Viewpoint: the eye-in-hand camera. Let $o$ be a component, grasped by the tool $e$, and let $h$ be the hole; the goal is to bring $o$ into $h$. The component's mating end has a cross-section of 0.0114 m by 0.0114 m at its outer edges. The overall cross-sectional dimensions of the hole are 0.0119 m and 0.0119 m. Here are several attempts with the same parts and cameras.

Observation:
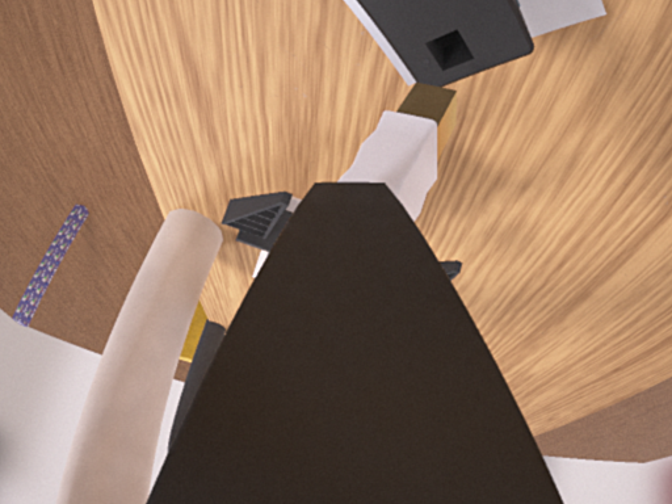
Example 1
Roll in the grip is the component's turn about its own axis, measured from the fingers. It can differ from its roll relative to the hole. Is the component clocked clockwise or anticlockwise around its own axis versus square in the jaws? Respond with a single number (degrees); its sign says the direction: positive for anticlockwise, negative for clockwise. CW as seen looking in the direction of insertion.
+3

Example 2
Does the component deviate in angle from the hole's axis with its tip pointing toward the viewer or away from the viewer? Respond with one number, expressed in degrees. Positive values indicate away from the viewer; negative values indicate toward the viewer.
-4

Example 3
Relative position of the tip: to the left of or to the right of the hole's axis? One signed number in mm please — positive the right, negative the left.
-3.1

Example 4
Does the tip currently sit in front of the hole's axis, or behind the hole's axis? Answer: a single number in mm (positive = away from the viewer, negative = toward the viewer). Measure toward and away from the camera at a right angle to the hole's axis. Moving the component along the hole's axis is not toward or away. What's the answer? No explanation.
+2.0

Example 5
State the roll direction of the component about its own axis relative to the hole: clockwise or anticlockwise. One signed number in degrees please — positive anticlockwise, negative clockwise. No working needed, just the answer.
-29
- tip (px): [436, 102]
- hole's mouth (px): [449, 50]

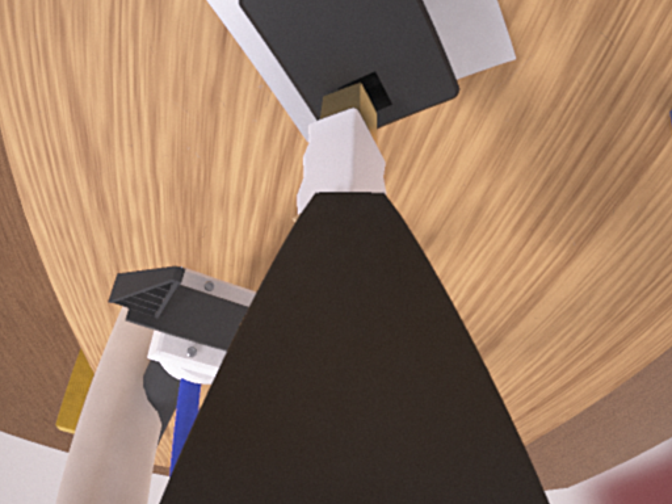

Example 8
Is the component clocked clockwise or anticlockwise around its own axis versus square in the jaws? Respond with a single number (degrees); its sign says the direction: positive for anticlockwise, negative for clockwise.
+25

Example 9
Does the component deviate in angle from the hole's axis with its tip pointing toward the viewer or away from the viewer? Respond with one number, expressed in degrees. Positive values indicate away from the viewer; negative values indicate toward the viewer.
-8

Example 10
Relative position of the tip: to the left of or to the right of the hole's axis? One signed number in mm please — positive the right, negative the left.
-4.5

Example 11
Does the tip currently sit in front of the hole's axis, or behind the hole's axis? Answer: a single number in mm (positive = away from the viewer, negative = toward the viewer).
+1.7

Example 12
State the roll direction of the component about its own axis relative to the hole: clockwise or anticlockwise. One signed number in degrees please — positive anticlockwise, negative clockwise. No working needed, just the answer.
-3
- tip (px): [350, 103]
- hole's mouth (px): [365, 96]

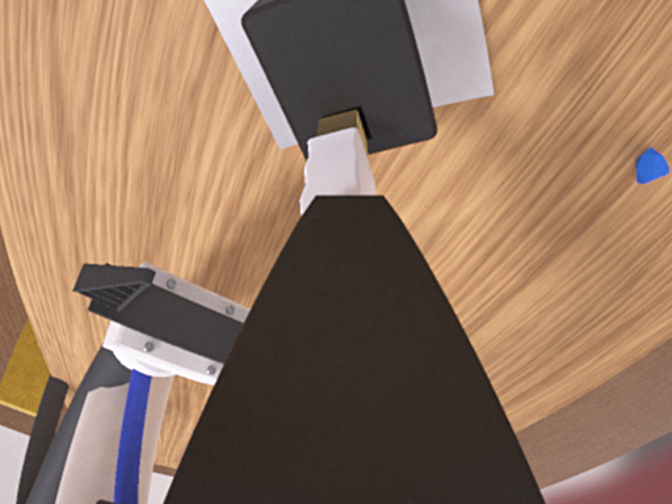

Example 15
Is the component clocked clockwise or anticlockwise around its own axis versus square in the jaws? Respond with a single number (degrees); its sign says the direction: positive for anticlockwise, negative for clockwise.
+17

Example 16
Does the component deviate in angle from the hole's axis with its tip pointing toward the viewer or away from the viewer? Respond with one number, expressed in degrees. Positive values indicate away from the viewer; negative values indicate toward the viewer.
0

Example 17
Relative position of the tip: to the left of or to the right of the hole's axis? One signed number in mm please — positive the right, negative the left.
-1.4

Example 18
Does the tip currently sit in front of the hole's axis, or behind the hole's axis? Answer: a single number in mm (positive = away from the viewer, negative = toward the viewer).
+0.3

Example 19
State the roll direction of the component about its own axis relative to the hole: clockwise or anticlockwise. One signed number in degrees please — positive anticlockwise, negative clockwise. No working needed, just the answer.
-2
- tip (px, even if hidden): [343, 129]
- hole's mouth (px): [347, 127]

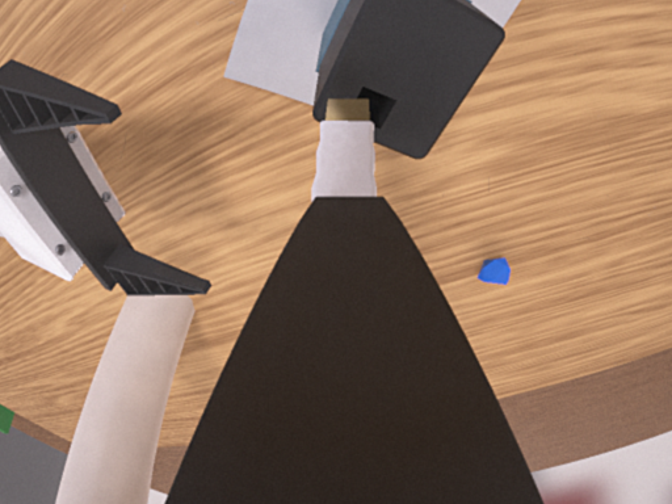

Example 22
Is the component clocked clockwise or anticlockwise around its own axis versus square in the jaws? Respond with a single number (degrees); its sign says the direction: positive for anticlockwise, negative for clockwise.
0

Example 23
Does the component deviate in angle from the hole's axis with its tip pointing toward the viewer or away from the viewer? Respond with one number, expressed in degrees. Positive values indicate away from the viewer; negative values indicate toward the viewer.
-5

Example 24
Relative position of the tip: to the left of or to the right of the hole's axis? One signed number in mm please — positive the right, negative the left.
-7.3

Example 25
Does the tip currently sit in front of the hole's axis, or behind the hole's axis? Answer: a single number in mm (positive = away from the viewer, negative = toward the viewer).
-4.0

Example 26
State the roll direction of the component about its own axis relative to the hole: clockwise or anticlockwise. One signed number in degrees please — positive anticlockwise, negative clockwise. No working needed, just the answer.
+23
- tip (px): [348, 114]
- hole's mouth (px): [372, 108]

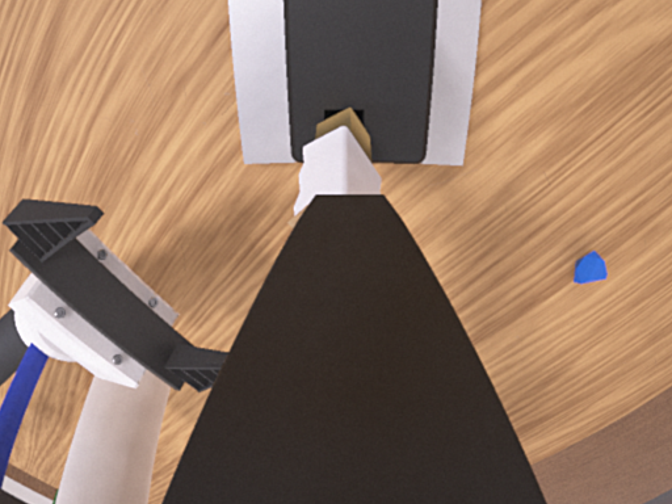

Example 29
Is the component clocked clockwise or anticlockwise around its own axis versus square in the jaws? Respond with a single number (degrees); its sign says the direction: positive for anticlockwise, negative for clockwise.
+31

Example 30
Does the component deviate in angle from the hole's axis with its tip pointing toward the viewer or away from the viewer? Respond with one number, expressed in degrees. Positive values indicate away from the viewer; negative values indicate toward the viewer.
-10

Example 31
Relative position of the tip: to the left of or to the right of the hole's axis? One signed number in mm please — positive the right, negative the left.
-0.2

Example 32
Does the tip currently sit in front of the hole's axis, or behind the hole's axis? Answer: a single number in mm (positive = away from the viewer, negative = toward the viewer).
+0.1

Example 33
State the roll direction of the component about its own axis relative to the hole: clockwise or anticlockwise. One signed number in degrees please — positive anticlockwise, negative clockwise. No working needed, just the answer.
+31
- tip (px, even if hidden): [343, 129]
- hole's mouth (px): [344, 127]

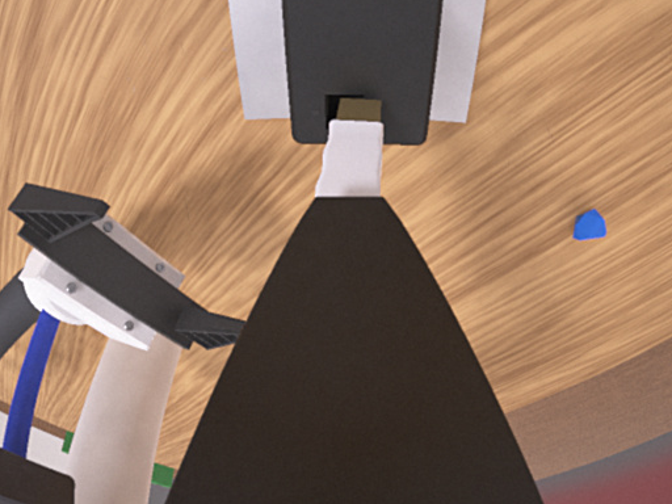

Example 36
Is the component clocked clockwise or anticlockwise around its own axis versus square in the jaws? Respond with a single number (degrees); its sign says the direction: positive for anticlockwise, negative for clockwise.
0

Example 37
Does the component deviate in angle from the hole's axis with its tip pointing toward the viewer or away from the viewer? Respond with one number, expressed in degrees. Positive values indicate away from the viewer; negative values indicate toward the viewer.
-5

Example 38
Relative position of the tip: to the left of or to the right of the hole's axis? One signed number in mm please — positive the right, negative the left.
+4.6

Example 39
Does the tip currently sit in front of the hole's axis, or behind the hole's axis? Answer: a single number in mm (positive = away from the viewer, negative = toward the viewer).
-0.7

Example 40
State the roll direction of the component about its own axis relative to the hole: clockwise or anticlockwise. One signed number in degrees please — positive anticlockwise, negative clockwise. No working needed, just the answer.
0
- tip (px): [360, 115]
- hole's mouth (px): [344, 112]

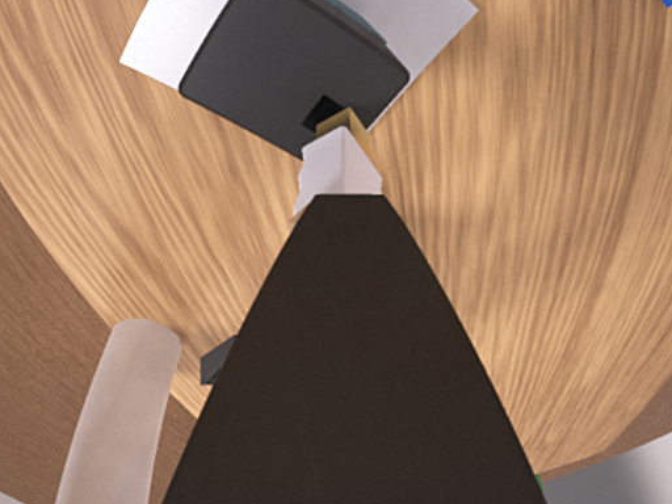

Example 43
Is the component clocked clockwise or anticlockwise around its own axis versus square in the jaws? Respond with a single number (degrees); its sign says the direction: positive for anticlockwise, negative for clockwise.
+32

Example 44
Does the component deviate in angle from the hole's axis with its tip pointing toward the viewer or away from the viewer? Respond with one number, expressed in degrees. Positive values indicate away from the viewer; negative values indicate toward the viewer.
-3

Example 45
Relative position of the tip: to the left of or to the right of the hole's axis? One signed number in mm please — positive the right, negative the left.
+3.8

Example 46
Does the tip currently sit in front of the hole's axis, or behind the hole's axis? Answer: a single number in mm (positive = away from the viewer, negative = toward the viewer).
+3.8

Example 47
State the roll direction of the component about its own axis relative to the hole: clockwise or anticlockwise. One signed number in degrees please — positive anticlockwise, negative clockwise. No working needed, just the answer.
-20
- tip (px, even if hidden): [343, 129]
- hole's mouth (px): [328, 119]
